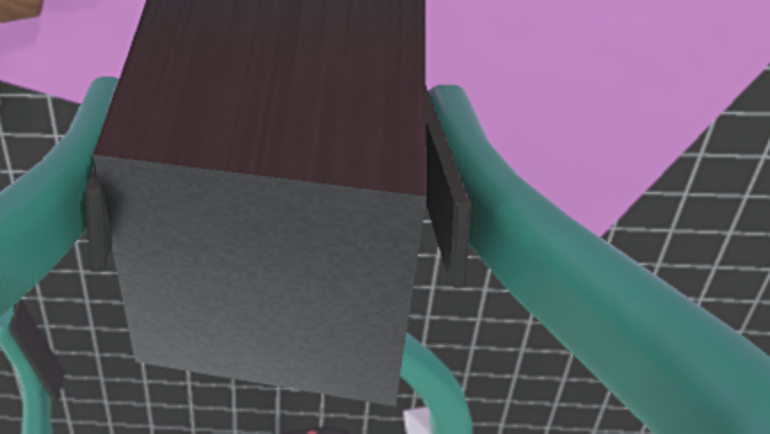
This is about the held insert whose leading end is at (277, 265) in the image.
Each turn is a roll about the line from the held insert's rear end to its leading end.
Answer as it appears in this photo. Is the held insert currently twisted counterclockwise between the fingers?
No
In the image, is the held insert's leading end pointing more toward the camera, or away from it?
Away
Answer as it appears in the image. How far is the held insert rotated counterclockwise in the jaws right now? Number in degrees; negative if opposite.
-6.9
